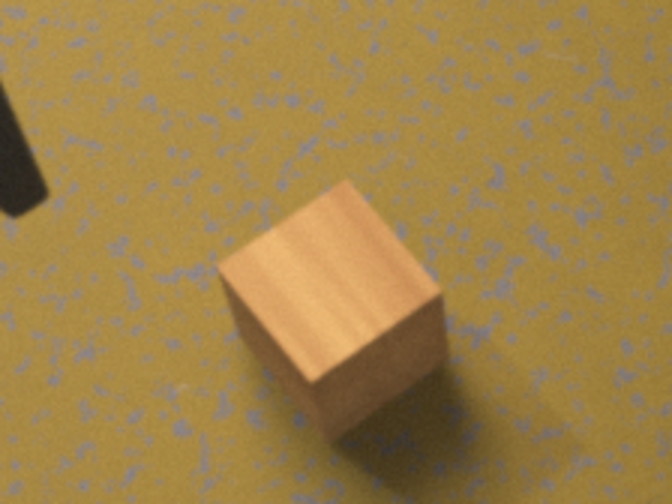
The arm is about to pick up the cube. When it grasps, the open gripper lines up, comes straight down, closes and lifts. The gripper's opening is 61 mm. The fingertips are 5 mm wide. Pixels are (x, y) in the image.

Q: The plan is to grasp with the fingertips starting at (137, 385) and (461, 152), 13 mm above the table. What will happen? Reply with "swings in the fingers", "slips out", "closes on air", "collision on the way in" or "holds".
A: holds
